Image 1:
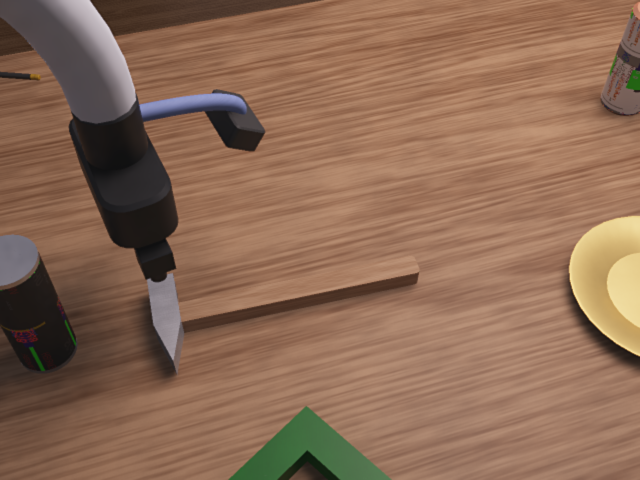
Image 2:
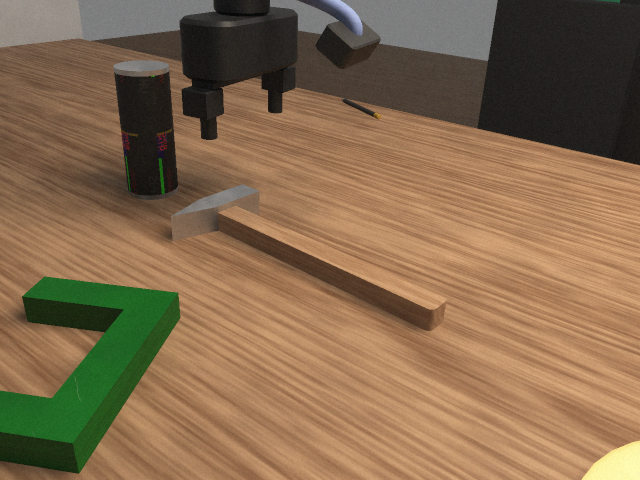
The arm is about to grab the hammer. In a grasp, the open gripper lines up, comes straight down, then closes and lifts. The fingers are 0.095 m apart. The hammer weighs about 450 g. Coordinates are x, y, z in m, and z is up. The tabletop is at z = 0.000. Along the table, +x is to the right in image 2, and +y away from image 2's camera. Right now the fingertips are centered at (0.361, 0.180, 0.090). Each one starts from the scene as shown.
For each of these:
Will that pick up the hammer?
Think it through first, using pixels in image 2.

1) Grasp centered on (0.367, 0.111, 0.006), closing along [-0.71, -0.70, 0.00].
Open fingertips: (202, 247) and (282, 217)
Their height above the table: 0.006 m
Way in: clear.
The fingers overlap it by 0.013 m from their tips.
Width at the pads: 0.022 m
Once gripped, the pads press on it head-on.
Weight: about 450 g
Center of mass: (233, 216), 0.024 m horizontally from the middle of where it's gripped
The pads can hold that.
Answer: Yes

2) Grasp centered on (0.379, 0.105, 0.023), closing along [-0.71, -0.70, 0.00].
Open fingertips: (214, 233) and (295, 205)
Their height above the table: 0.023 m
Way in: clear.
Between the pads: nothing. They close 0.004 m short of it.
Answer: No

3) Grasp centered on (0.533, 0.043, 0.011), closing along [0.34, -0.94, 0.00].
Open fingertips: (408, 244) and (464, 299)
Their height above the table: 0.011 m
Way in: clear.
Between the pads: nothing. They close 0.016 m to the side of it.
Answer: No
